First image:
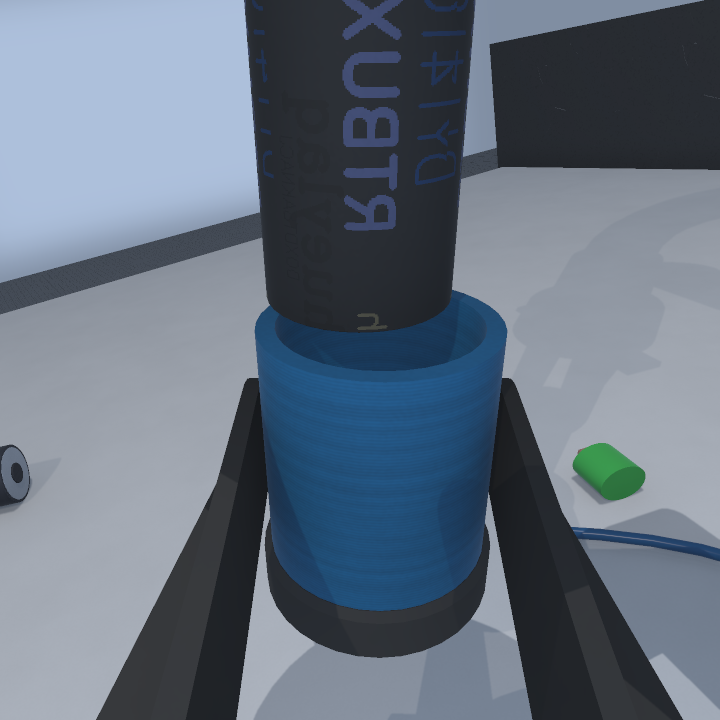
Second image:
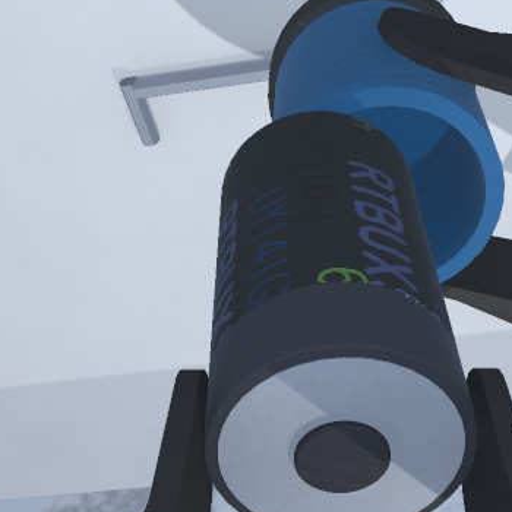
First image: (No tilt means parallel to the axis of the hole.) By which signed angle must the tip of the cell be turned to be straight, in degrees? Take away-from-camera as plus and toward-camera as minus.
-2°
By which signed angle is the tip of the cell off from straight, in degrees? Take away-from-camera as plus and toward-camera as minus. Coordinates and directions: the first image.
+2°
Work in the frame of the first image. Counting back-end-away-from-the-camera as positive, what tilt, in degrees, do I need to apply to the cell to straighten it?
2 degrees
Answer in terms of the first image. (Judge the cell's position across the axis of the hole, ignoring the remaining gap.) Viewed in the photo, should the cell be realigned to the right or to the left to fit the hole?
Right
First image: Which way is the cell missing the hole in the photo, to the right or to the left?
It's missing it to the left.
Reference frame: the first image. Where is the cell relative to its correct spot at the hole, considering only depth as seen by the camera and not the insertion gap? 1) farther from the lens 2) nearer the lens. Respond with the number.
1
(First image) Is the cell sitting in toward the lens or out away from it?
out
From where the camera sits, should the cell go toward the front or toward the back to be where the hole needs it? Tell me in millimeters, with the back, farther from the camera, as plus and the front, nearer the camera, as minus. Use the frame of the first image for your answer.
-11.3 mm
